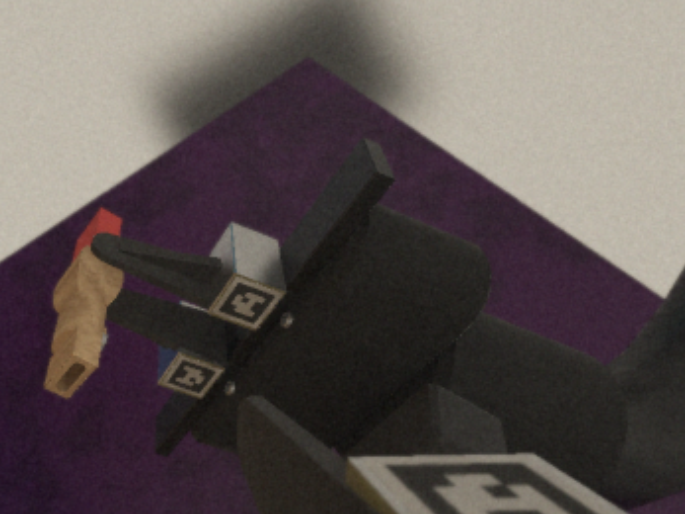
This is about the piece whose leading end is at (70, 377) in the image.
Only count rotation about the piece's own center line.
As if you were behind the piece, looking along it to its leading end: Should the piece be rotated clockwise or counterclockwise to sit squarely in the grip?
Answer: Clockwise
